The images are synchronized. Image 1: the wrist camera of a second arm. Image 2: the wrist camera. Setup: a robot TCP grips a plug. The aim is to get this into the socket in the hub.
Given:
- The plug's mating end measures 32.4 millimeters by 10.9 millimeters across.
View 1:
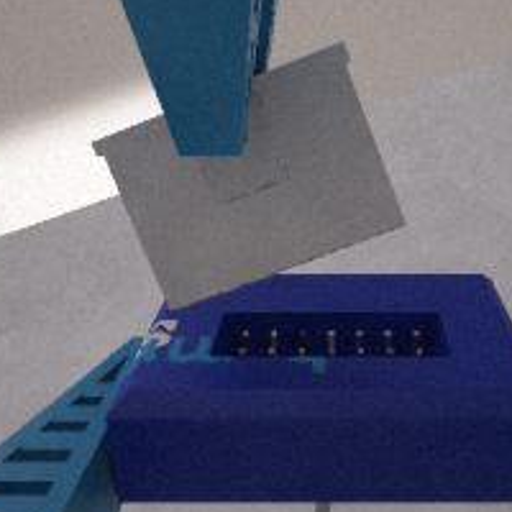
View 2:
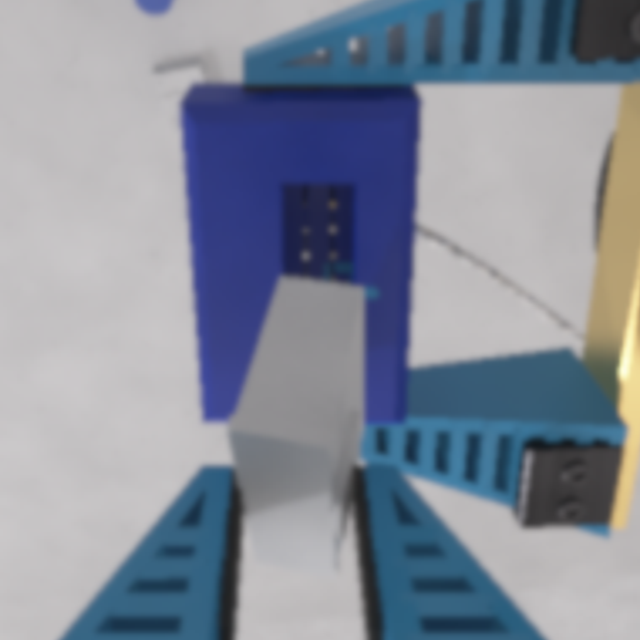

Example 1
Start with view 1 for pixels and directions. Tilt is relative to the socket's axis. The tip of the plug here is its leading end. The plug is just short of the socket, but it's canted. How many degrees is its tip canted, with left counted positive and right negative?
-21°
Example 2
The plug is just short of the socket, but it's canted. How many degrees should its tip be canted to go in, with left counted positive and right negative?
+21°
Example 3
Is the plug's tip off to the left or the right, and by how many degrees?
The right, 21°
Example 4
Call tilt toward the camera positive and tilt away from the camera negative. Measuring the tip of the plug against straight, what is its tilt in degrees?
+14°
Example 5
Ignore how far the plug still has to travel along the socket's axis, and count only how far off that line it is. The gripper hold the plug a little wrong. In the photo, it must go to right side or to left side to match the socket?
Right side
